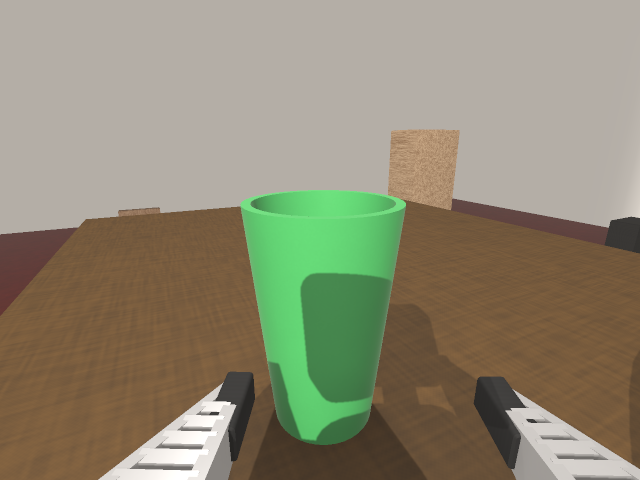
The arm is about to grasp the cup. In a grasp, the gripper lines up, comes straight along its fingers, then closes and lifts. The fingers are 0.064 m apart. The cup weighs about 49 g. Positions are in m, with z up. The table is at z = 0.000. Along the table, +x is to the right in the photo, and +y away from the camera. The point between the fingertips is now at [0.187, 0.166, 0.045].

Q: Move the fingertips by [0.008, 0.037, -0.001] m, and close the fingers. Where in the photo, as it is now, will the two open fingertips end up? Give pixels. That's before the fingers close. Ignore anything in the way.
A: [290, 323] and [451, 325]

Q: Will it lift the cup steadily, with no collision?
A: No

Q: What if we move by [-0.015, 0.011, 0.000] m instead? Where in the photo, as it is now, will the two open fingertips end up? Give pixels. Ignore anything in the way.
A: [215, 361] and [412, 365]

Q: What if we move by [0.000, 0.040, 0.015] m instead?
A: [271, 283] and [434, 284]

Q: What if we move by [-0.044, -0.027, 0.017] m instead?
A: [6, 413] and [323, 420]

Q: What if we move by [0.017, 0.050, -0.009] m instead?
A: [314, 324] and [460, 326]

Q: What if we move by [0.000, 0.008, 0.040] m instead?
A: [251, 250] and [481, 252]

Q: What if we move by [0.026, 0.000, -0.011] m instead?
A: [341, 414] and [556, 419]

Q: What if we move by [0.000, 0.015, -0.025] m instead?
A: [266, 414] and [446, 418]
